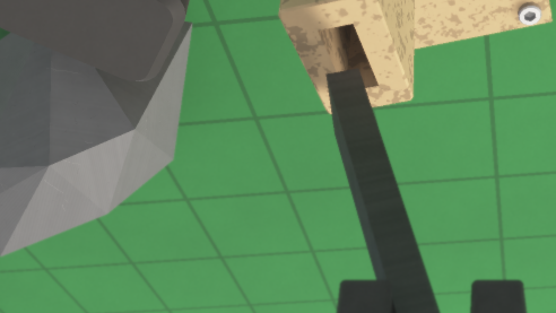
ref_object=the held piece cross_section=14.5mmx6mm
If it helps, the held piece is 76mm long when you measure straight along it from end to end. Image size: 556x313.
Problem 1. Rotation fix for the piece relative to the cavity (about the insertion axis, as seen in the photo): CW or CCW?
CCW

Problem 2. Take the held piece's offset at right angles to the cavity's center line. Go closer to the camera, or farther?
Closer.

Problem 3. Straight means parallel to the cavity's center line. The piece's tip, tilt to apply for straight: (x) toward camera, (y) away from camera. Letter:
x

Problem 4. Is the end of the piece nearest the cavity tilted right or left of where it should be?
left
